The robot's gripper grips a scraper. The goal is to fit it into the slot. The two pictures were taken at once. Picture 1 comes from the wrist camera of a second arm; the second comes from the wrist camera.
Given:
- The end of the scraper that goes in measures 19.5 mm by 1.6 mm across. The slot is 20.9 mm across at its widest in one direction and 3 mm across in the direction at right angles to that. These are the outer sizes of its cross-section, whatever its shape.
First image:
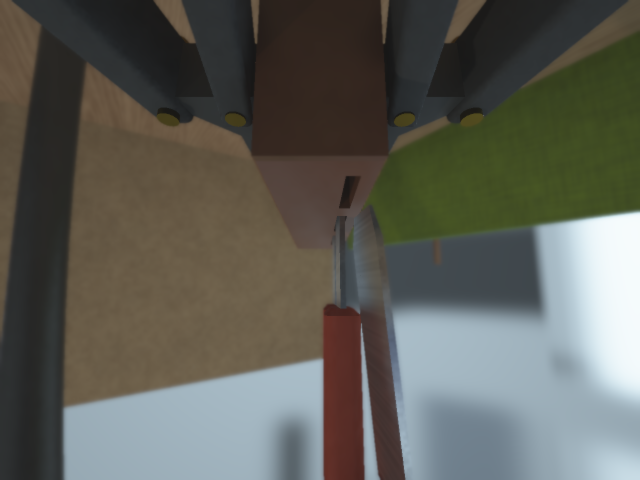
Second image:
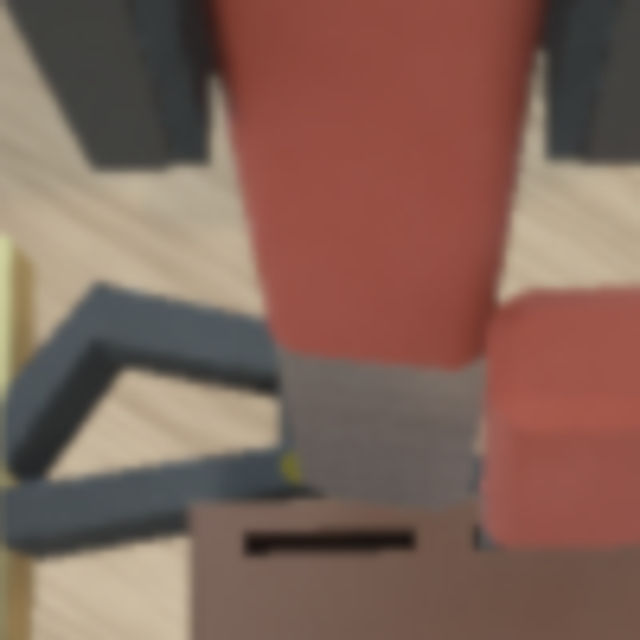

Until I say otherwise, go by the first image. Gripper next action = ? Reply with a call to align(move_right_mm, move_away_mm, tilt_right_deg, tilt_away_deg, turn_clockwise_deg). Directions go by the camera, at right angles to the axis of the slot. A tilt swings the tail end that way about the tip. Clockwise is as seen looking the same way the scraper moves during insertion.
align(-3.3, -7.6, -5, -3, -8)
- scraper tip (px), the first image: x=362, y=211
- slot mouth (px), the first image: x=348, y=194
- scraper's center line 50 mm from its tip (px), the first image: x=387, y=425
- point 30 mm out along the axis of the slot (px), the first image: x=351, y=330
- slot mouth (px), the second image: x=329, y=541
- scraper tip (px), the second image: x=386, y=502
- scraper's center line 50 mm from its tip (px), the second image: x=383, y=371
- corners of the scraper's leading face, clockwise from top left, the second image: x=333, y=493, x=440, y=505, x=439, y=511, x=332, y=499
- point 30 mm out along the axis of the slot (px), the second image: x=307, y=502
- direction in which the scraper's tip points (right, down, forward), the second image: [-0.03, 0.24, 0.97]
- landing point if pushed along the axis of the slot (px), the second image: x=386, y=505
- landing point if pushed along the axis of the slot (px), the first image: x=362, y=204
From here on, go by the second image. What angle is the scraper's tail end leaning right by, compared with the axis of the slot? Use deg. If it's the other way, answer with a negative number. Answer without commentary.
2
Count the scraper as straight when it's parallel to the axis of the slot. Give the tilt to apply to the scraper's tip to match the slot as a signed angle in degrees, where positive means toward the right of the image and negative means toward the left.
+2°
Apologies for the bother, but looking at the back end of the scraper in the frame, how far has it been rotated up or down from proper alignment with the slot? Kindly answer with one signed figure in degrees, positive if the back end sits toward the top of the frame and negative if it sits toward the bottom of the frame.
+5°
